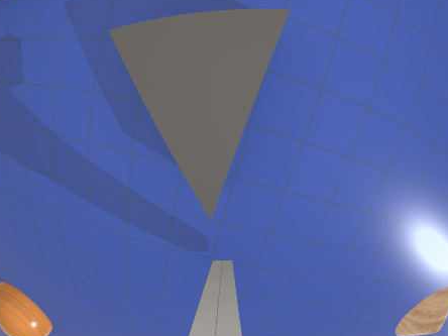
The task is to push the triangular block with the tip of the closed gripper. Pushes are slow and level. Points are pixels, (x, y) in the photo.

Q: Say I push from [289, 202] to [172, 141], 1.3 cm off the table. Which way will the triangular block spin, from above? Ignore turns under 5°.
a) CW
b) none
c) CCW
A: a
